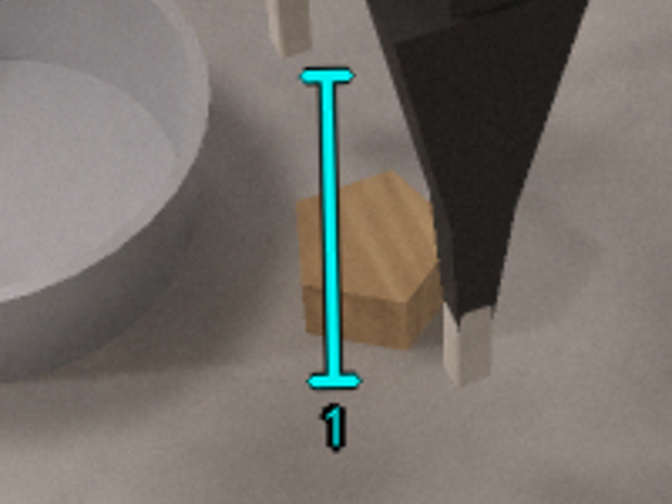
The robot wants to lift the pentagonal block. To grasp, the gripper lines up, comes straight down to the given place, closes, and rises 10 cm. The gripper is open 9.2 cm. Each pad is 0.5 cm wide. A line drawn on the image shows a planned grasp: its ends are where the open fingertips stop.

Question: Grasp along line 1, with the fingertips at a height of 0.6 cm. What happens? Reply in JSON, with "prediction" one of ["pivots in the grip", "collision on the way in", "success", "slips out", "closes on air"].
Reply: {"prediction": "success"}
